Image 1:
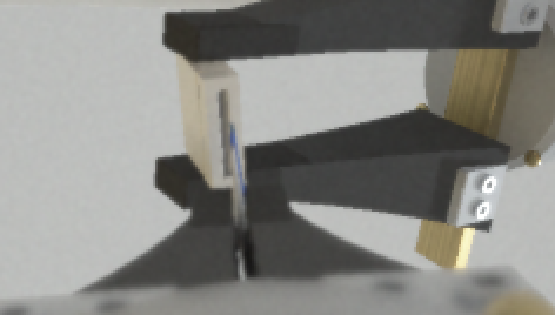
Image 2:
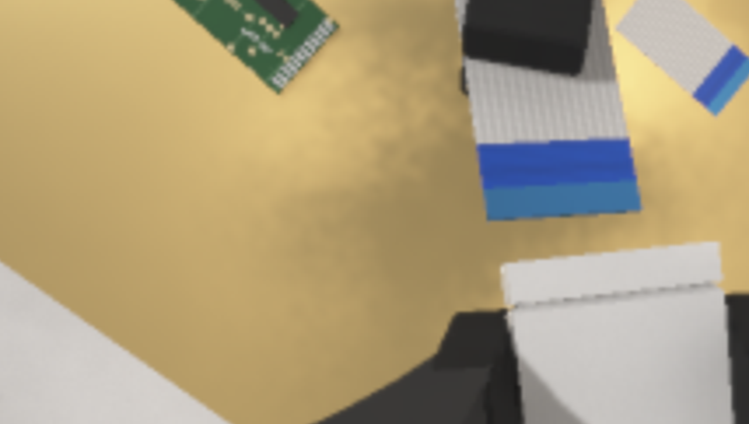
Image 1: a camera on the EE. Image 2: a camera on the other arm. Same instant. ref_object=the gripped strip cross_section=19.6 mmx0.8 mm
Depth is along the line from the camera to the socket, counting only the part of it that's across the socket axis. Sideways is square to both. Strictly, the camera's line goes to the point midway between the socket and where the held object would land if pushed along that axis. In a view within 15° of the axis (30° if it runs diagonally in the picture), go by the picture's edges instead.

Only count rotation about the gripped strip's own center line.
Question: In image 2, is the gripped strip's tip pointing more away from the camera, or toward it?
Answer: Toward
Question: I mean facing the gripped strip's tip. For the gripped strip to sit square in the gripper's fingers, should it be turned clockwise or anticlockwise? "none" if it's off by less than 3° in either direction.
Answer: Anticlockwise
